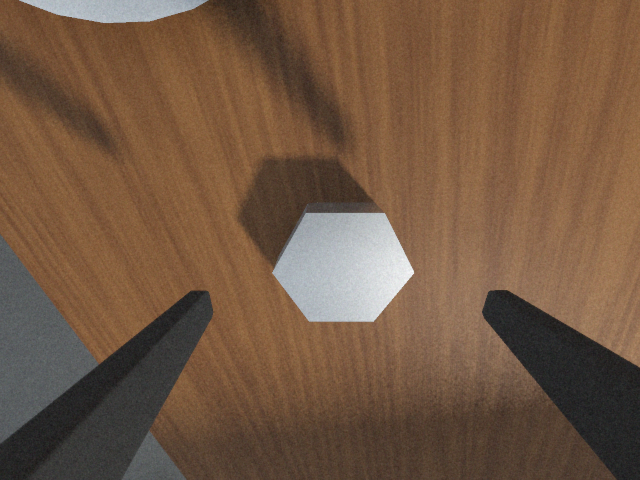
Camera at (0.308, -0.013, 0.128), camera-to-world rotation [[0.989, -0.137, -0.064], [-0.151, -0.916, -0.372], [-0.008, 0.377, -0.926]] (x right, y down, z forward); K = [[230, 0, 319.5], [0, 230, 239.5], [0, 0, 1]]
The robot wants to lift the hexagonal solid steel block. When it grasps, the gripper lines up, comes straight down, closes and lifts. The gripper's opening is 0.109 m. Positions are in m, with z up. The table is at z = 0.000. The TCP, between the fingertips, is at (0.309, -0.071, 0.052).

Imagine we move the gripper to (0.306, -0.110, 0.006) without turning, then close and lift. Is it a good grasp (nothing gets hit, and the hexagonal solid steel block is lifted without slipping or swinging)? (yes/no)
no

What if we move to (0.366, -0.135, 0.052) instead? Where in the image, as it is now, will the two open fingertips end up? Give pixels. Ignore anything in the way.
(365, 395) and (590, 395)
